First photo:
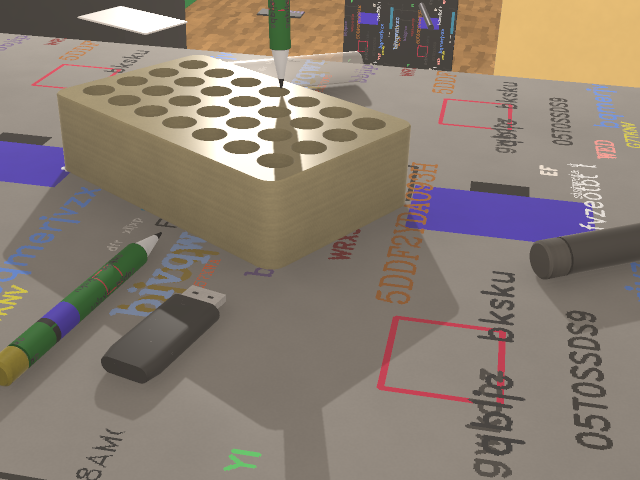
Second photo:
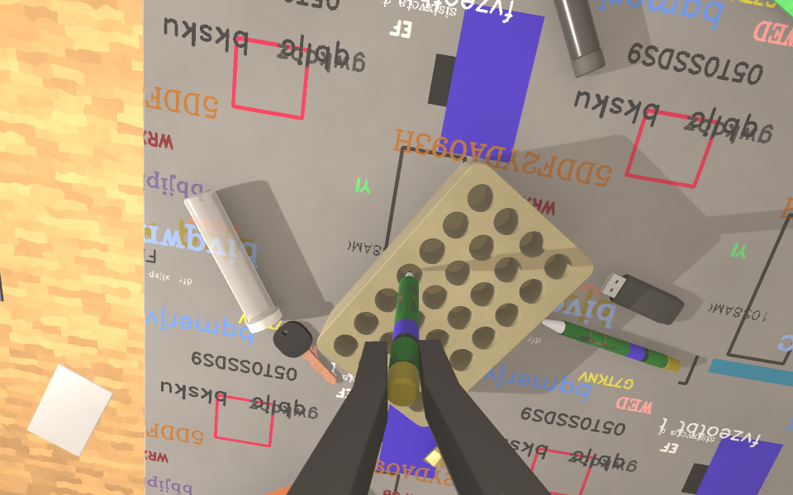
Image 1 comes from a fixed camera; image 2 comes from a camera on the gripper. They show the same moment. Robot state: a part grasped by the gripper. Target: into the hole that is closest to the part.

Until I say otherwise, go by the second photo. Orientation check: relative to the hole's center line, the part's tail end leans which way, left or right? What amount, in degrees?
Left, 1 degree

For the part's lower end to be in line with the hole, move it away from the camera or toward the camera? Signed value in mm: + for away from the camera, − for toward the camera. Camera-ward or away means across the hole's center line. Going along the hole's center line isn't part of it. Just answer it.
3

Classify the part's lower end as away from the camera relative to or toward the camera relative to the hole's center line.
Toward

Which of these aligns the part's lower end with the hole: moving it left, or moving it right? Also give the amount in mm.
0 mm

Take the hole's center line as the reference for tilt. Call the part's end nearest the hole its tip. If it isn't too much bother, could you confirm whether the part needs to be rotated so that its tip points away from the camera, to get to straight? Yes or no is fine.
Yes
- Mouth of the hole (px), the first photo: [274, 91]
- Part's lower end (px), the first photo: [281, 88]
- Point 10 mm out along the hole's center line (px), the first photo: [274, 70]
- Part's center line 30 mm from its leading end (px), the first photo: [279, 22]
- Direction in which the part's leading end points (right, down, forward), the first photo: [0.01, 0.89, 0.45]
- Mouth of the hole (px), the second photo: [409, 276]
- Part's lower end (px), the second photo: [409, 271]
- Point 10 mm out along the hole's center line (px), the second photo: [409, 282]
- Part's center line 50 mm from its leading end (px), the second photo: [407, 313]
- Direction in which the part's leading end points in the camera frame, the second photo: [0.05, -0.28, 0.96]
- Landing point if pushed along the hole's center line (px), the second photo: [409, 270]
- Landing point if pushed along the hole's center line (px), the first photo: [281, 91]
